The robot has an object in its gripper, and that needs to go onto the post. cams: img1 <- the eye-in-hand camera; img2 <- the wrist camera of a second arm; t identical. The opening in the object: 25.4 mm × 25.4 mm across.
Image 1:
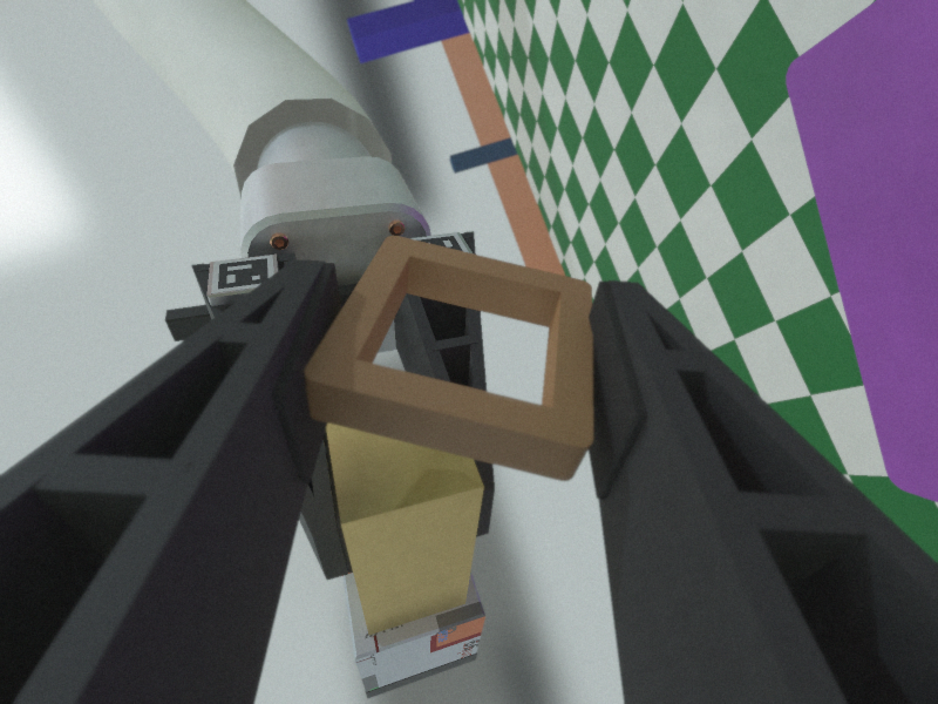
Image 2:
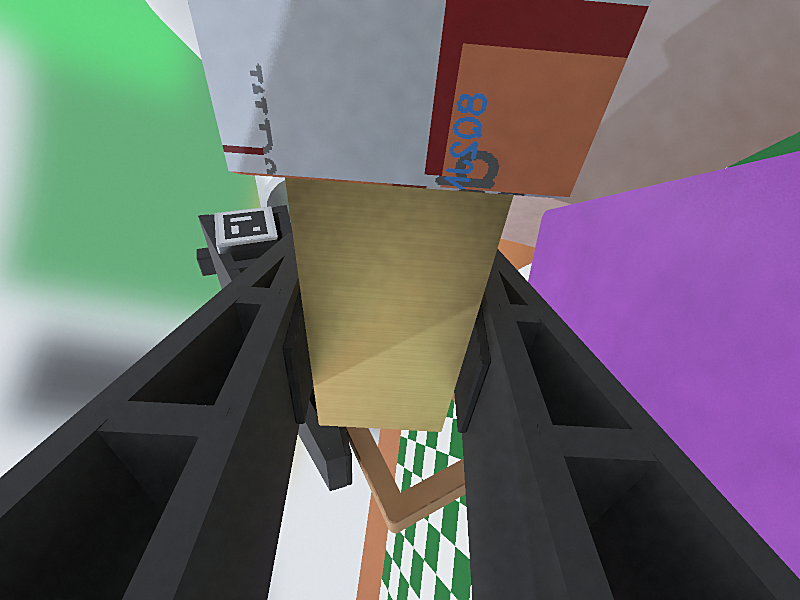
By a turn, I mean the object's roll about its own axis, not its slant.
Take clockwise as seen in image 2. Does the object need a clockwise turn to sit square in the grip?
yes
